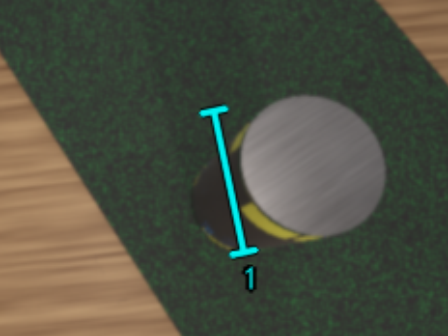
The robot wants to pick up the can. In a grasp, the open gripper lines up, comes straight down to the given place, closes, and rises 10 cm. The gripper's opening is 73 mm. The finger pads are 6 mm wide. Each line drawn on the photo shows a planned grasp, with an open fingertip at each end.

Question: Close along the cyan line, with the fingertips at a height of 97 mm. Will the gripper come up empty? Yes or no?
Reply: Yes
